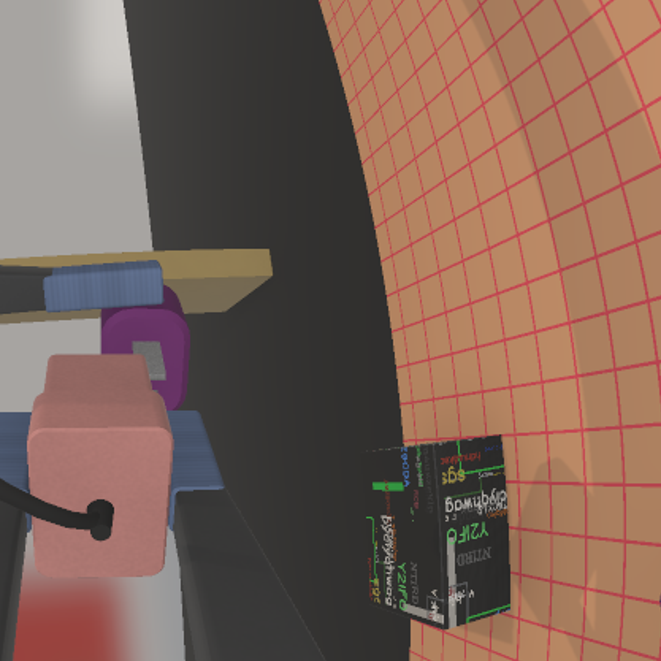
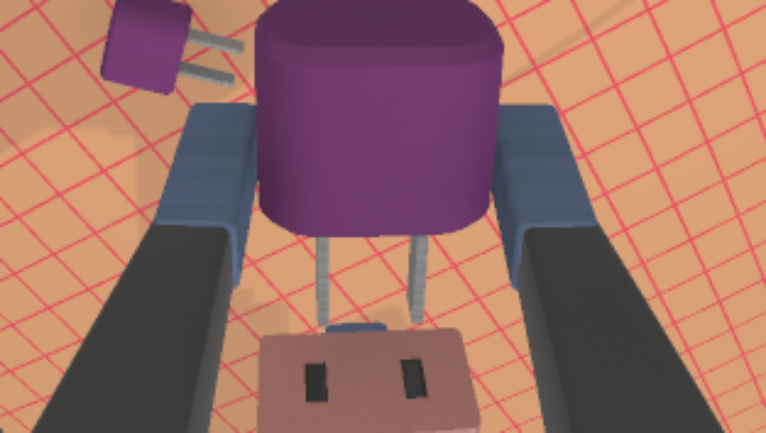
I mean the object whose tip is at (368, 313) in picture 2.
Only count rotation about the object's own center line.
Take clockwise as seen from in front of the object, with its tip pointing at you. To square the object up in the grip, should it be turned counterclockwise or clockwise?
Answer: Counterclockwise
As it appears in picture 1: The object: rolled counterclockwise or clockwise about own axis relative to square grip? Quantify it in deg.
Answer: Clockwise, 4°
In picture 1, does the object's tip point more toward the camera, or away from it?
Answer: Toward
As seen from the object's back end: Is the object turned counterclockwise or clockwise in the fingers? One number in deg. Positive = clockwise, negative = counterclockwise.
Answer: -4
